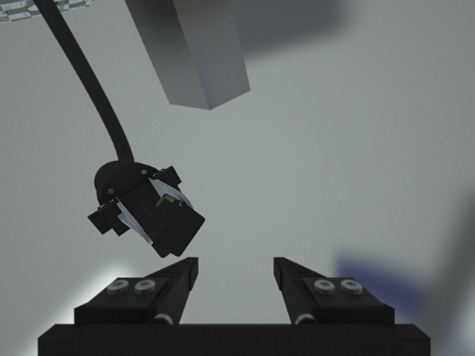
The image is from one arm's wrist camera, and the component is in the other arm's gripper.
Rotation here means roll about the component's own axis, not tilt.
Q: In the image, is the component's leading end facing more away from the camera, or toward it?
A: Toward
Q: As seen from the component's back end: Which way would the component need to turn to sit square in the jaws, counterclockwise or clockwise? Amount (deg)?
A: Counterclockwise, 20°
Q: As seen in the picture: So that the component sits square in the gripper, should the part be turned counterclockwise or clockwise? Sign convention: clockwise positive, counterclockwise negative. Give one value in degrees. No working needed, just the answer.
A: 20
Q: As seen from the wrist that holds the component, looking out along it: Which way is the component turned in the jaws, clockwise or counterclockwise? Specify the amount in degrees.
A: Clockwise, 20°
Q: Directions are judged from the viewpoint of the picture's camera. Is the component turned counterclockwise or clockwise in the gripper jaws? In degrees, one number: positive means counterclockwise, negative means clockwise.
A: 20
